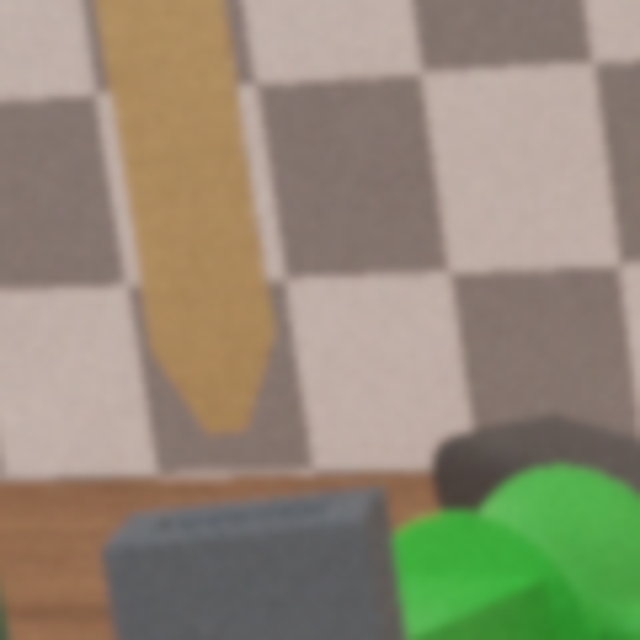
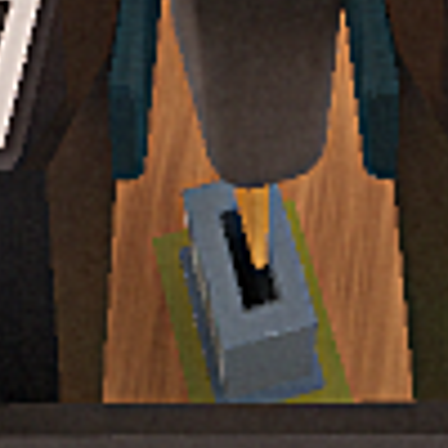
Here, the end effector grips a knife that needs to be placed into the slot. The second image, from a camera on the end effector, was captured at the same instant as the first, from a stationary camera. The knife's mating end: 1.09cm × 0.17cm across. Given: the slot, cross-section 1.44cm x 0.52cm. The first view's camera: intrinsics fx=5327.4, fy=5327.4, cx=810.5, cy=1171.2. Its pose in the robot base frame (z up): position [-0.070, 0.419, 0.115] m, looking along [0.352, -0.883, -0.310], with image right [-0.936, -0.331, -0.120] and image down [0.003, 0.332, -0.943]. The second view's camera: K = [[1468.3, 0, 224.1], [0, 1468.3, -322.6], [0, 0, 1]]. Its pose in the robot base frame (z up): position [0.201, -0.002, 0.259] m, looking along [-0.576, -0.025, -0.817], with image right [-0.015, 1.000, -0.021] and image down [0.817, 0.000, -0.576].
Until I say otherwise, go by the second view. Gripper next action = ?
It's lined up and straight, so guide it straight in.
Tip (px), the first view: (227, 431)
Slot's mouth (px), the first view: (244, 514)
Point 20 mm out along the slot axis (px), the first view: (209, 291)
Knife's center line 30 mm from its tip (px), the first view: (174, 91)
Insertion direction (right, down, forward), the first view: [0.12, 0.94, 0.31]
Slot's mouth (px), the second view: (248, 254)
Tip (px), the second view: (250, 242)
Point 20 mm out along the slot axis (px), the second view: (246, 217)
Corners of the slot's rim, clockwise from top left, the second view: (218, 211), (251, 202), (278, 298), (244, 308)
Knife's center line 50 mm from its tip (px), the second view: (248, 130)
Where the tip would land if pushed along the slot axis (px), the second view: (251, 255)
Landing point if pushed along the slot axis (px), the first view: (240, 515)
